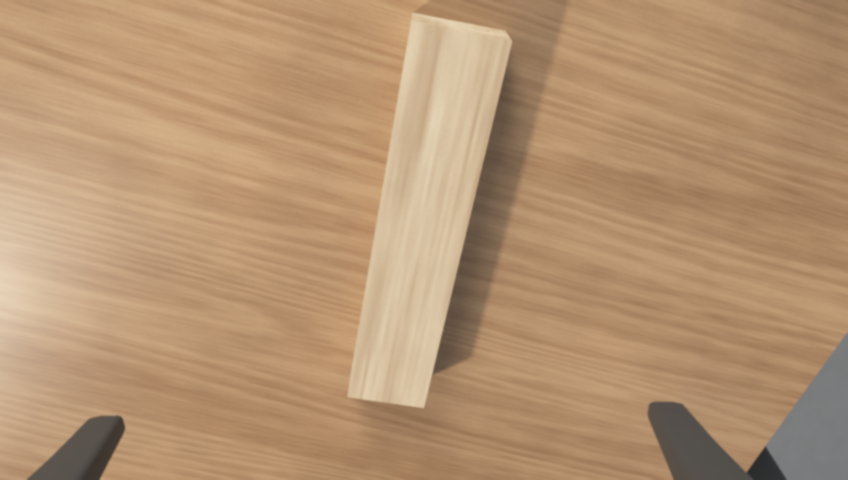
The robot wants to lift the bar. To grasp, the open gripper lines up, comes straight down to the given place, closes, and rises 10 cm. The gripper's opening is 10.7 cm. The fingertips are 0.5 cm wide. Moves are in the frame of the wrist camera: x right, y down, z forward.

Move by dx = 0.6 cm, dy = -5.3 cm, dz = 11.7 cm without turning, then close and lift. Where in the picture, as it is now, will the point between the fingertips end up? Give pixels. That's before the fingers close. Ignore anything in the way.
(417, 194)

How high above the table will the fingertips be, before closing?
0.9 cm

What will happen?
It's held firmly, and lifts cleanly.

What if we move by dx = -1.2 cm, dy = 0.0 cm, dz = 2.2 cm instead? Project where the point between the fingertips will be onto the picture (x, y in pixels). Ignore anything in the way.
(340, 392)

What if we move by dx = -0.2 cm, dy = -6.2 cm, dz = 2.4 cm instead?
(383, 132)

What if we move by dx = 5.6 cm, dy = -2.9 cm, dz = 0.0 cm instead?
(657, 276)

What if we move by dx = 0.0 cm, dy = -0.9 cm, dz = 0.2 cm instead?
(385, 370)
